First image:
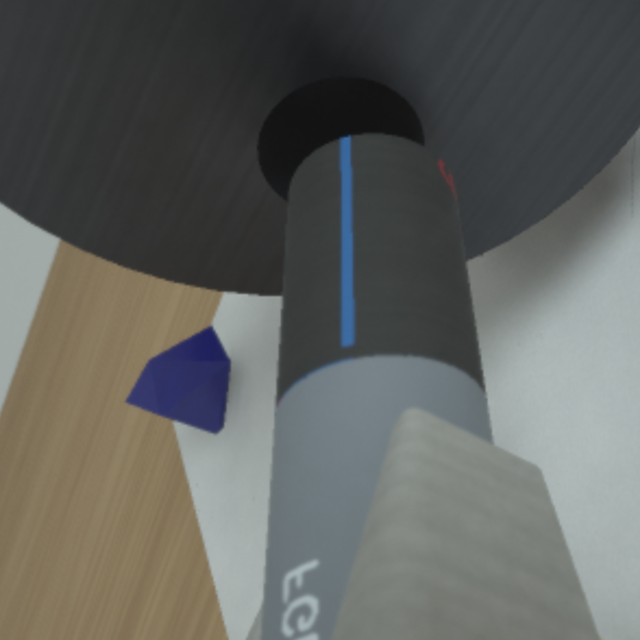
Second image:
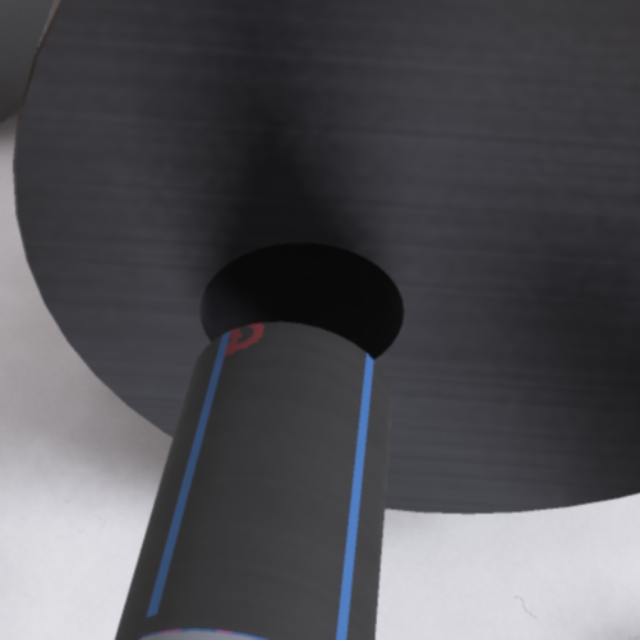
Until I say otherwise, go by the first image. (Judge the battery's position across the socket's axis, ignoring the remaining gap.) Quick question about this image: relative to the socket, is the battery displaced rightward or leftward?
It's displaced rightward.
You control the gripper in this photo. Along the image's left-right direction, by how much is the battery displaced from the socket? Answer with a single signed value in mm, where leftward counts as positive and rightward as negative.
-2.3 mm
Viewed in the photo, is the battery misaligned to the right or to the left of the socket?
Right
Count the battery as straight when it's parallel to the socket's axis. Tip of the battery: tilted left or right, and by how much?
Right by 8°
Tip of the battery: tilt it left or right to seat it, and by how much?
Left by 8°
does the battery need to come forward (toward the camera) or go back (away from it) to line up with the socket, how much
forward, 2.8 mm
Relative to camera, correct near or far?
Near
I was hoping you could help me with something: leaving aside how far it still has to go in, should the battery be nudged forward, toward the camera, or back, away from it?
forward
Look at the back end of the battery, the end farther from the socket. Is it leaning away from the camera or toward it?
Away
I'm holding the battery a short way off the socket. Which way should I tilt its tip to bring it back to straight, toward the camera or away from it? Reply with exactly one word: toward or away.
away
